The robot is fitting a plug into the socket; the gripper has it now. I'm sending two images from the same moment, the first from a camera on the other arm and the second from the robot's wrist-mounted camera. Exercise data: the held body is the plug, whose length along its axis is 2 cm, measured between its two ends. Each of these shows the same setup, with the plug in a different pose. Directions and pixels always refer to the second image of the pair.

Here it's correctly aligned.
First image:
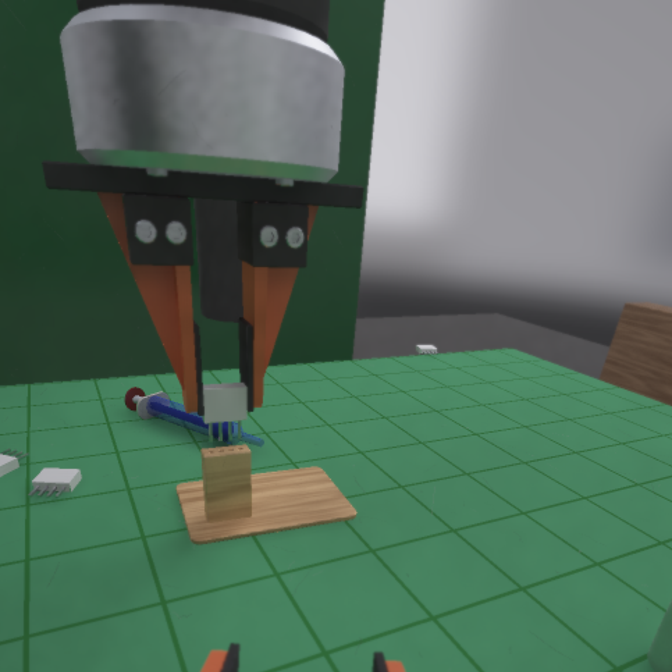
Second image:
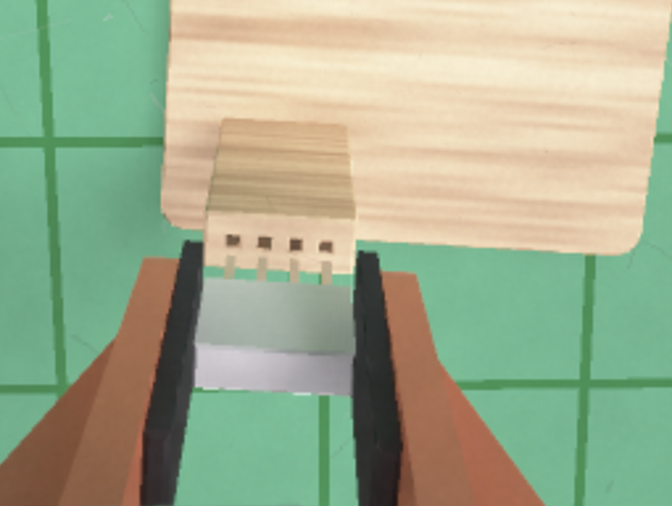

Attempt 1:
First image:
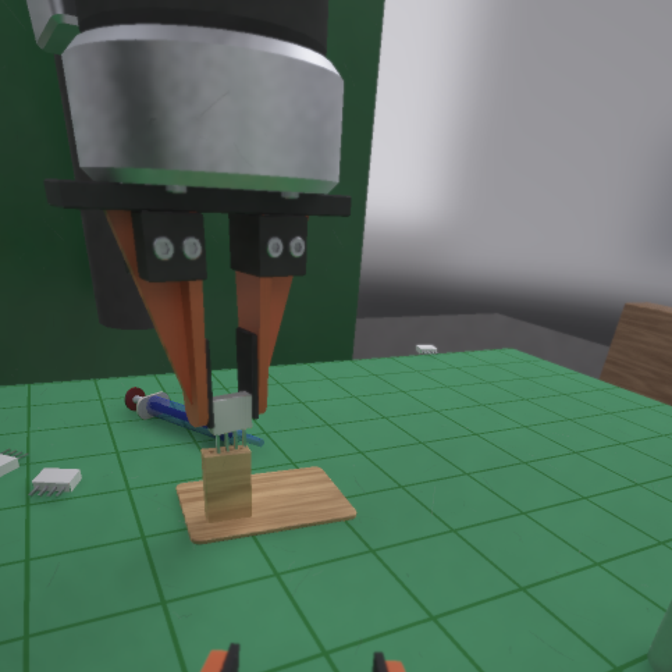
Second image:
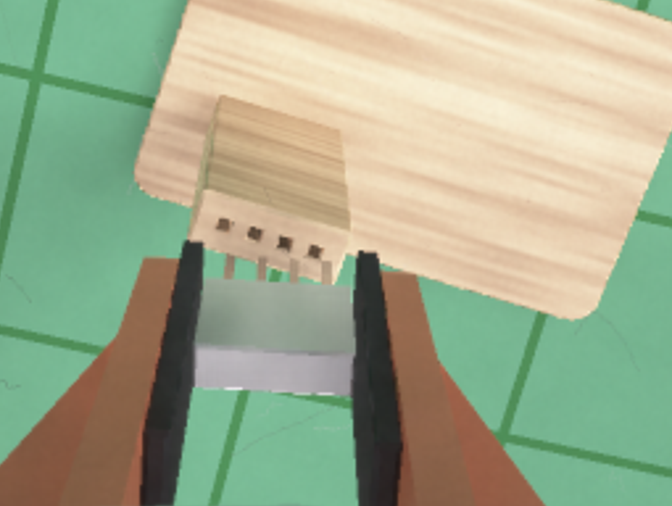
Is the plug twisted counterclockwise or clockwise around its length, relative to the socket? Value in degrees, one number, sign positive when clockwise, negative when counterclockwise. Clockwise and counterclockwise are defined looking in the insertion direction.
-14
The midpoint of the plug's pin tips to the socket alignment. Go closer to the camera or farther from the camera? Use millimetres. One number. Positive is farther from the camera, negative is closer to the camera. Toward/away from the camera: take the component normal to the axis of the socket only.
-2.3
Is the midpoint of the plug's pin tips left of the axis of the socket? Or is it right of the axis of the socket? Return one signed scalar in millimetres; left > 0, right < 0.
-1.1
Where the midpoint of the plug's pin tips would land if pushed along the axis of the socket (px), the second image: (278, 258)
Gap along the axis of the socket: 0.8 mm

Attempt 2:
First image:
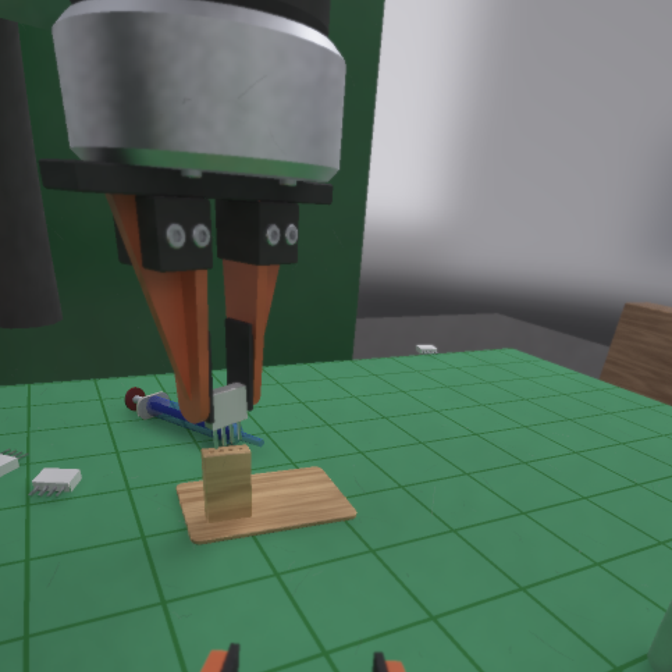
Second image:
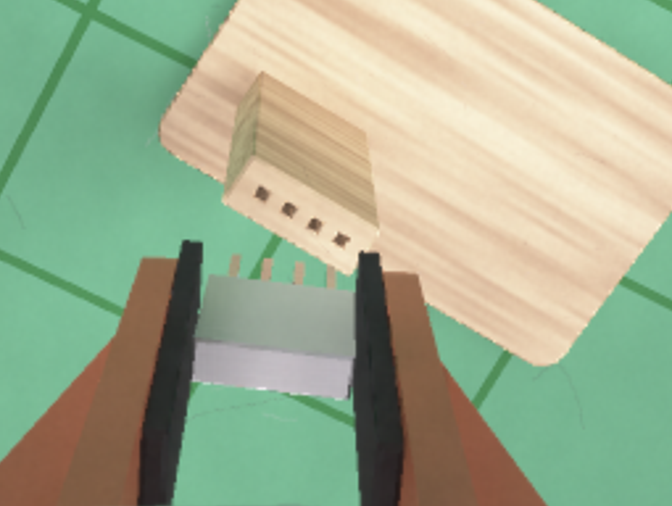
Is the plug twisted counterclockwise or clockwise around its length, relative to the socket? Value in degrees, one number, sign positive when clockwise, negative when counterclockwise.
-26
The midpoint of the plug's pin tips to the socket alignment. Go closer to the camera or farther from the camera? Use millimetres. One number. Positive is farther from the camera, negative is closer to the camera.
-3.4
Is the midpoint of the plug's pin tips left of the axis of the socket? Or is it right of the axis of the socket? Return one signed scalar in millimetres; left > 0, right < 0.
1.9
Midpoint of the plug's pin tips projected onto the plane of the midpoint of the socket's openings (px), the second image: (284, 245)
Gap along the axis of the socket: 4.3 mm
